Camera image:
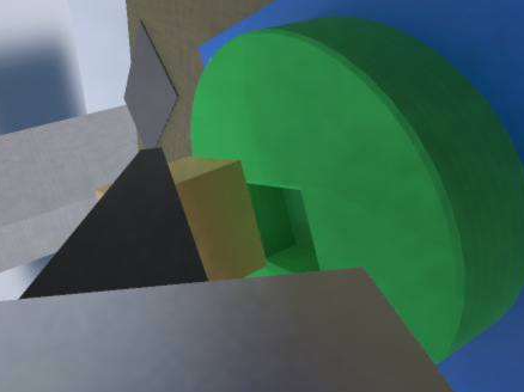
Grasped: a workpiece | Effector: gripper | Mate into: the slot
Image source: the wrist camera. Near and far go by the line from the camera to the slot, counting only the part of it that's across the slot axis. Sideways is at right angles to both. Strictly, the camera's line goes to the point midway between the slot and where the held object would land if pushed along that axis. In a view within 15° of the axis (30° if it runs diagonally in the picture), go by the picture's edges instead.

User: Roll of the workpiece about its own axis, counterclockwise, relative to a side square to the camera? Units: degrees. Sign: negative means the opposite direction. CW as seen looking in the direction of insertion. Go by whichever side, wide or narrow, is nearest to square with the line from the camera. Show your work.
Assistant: Across its leading end, its midline runs from [212, 158] to [236, 248]
Square to the camera, that would run from [204, 161] to [245, 250]
So it's rolled about 20° clockwise
Answer: -20
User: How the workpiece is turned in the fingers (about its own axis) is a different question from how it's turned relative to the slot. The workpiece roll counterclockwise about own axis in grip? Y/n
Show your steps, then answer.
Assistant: Across its leading end, its midline runs from [212, 158] to [236, 248]
Square in the fingers, that would run from [221, 161] to [227, 242]
So it's rolled about 19° counterclockwise
Answer: yes
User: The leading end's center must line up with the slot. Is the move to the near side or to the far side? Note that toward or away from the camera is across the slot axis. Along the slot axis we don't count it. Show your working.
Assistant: Leading end at [224, 204], slot at [275, 231]
Gap along the axis ≈ 22.4 mm
Pushed straight in, it lands at [281, 182]
Its miss has a component of 26.7 px to the near side
Scale that way ≈ 1.64 px/mm
Offset = 26.7 / 1.64 = 16.3 mm
Answer: far side
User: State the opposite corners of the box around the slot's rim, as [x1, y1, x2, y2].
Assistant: [239, 183, 320, 289]
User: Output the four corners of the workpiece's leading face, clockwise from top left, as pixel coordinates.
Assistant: [189, 157], [240, 160], [267, 262], [211, 237]
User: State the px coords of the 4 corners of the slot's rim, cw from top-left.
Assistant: [239, 183], [296, 192], [320, 289], [259, 261]
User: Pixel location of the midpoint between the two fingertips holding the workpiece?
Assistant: [161, 219]
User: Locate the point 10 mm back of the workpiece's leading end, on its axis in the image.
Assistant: [196, 216]
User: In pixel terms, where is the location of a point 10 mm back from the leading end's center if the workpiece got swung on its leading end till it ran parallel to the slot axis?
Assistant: [196, 215]
